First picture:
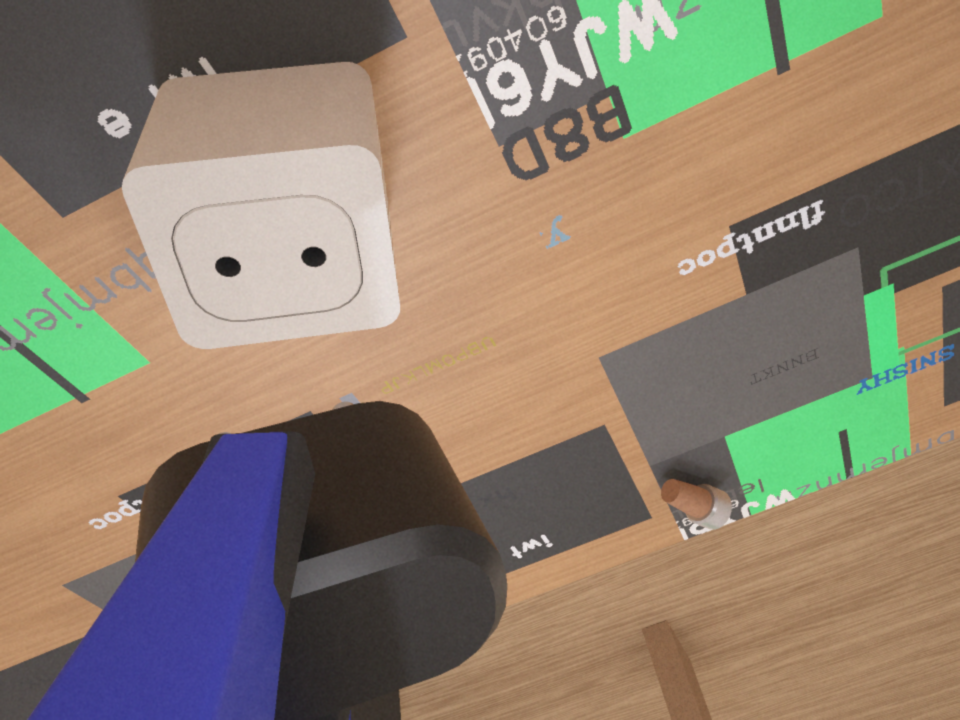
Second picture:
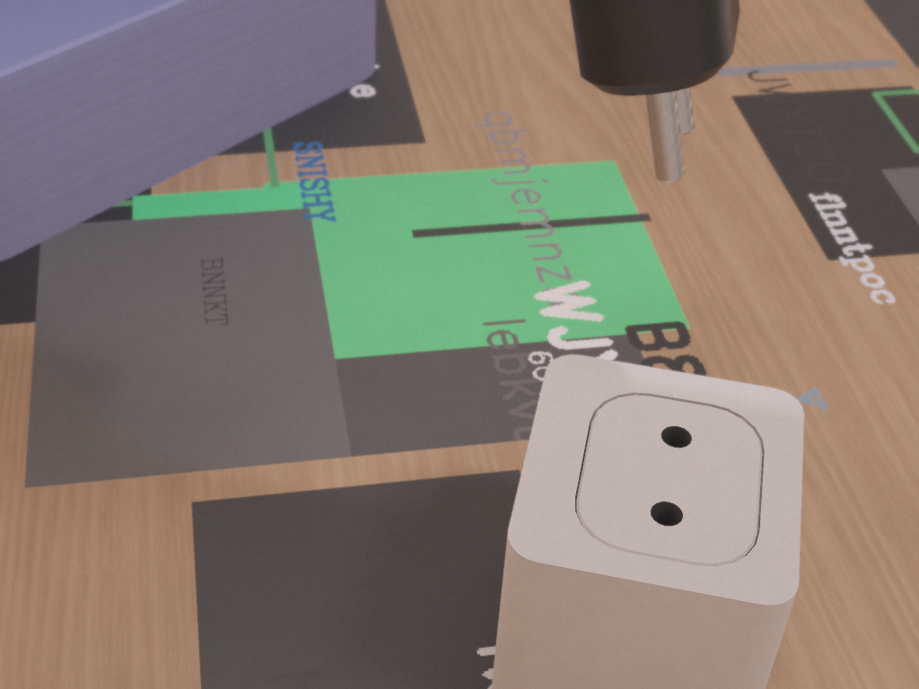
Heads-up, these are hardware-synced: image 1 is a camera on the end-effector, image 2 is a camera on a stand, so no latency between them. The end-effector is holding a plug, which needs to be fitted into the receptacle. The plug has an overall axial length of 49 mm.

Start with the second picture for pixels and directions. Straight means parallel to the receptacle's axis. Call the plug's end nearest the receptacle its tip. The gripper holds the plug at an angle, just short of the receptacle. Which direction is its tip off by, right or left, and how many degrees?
Right, 16 degrees

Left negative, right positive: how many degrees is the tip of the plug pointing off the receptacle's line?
16°

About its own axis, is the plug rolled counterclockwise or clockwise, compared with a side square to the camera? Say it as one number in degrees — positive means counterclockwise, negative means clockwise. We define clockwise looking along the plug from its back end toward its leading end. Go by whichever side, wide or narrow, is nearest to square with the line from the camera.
-7

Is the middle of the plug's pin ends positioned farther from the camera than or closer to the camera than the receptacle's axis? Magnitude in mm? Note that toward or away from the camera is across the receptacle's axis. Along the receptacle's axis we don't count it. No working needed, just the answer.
7.0 mm farther

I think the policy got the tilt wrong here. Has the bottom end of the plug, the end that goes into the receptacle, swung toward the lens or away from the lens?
toward

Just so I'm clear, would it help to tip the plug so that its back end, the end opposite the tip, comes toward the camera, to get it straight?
Yes
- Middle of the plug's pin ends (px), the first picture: x=285, y=427
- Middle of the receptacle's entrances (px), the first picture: x=271, y=261
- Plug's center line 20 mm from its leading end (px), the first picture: x=300, y=496
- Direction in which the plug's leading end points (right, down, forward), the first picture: [-0.32, -0.40, 0.86]
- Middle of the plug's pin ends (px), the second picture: x=676, y=154
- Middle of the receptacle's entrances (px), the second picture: x=671, y=474
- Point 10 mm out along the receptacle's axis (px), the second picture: x=680, y=434
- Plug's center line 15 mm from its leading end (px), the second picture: x=664, y=58
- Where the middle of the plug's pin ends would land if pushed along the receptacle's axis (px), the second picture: x=626, y=436
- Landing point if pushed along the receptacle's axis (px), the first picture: x=296, y=223

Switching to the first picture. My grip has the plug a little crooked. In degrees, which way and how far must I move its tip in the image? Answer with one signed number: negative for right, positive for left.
-7°

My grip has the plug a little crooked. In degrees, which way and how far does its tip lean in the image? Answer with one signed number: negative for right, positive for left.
7°

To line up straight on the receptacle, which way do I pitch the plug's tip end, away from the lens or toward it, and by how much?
Toward the lens, 18°

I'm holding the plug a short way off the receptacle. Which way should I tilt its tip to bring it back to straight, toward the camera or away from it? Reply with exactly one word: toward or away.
toward
